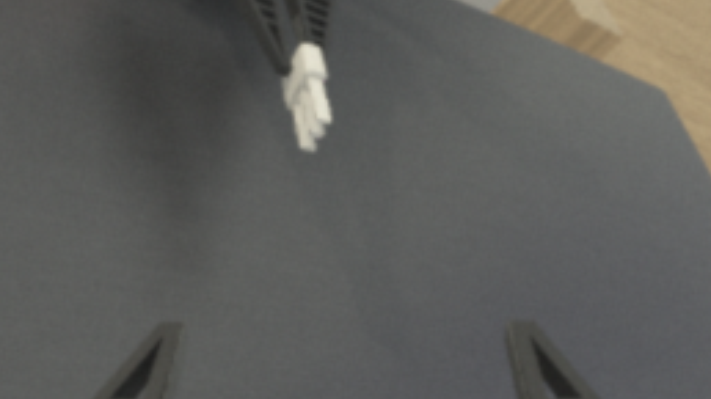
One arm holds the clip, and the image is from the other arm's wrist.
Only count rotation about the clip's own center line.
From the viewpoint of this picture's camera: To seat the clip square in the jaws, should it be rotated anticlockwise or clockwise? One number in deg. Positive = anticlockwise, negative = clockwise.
-7.9

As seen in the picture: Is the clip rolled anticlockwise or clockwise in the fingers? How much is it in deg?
Anticlockwise, 7.9 degrees

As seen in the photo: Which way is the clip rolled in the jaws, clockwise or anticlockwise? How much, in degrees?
Anticlockwise, 7.9 degrees

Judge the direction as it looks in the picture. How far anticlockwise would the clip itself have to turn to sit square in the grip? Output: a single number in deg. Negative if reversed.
-7.9
